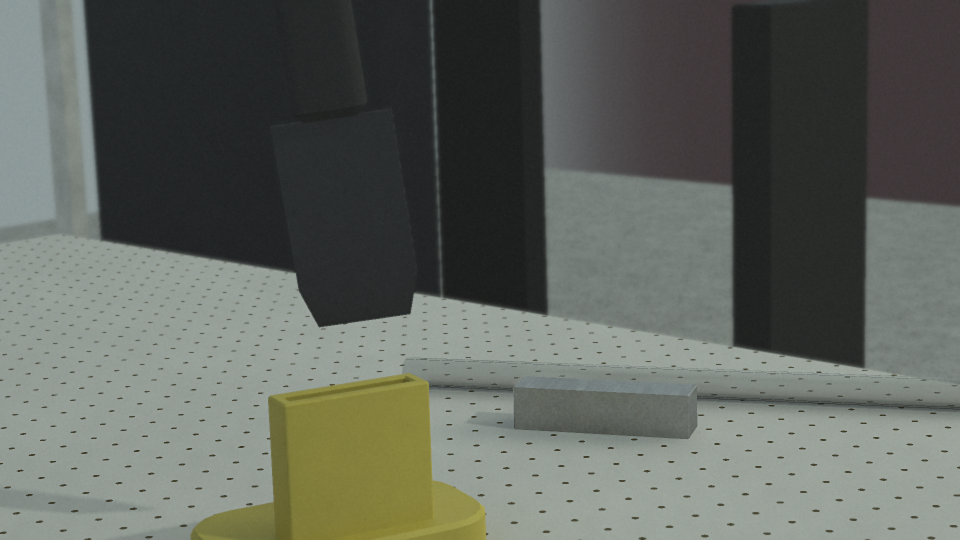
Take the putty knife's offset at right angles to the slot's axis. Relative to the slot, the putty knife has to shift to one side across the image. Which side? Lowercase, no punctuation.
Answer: left
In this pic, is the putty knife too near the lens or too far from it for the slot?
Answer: Too far
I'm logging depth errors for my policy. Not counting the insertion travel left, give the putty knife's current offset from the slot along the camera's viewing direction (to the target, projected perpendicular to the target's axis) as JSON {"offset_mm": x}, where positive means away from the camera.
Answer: {"offset_mm": 10.2}
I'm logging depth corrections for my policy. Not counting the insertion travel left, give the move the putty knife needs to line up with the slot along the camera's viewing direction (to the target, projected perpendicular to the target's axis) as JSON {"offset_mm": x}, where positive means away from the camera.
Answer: {"offset_mm": -10.2}
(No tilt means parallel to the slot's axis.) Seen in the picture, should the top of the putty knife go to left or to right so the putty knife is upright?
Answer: right
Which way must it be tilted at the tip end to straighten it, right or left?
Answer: left
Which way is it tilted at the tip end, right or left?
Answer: right
